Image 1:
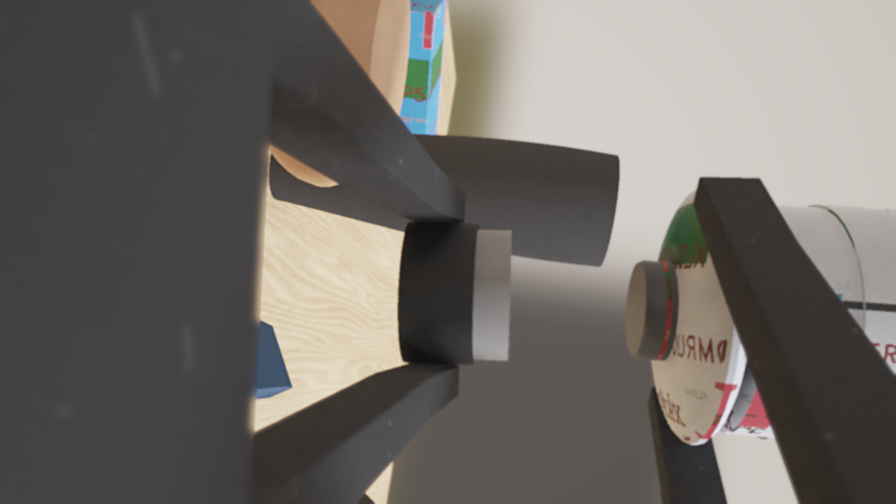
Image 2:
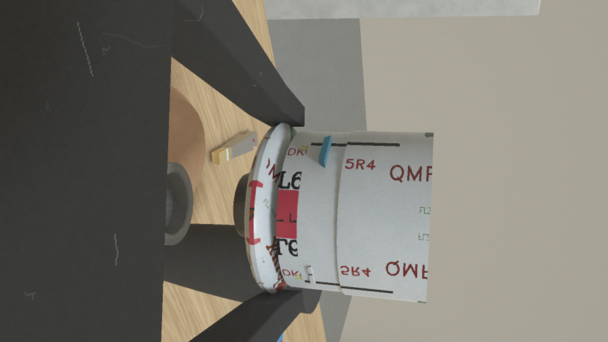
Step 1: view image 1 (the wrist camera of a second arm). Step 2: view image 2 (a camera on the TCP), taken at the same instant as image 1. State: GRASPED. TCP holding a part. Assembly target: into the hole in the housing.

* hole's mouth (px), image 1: (509, 295)
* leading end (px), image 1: (635, 308)
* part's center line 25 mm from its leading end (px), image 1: (747, 317)
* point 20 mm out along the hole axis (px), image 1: (596, 298)
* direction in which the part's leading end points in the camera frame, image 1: [-1.00, -0.07, 0.06]
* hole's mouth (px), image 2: (174, 203)
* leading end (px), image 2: (245, 204)
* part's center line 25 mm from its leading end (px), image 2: (315, 209)
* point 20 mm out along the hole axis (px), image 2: (225, 204)
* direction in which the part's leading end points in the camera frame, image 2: [-0.97, -0.04, 0.25]
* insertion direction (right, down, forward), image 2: [-0.97, 0.00, 0.24]
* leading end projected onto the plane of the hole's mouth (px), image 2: (170, 203)
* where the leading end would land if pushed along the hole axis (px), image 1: (509, 304)

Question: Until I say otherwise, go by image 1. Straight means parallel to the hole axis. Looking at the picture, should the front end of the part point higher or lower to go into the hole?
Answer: lower

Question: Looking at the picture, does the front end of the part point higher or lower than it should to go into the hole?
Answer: higher

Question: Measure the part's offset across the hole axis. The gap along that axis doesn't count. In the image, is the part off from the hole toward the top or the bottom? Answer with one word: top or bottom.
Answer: bottom

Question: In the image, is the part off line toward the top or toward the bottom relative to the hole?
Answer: Toward the bottom

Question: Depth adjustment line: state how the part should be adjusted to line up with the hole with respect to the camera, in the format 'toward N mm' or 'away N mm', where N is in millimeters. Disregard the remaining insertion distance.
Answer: away 2.0 mm

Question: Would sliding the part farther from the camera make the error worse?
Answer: No

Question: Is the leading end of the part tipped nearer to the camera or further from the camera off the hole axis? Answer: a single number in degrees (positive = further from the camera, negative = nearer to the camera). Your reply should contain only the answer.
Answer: -1.4
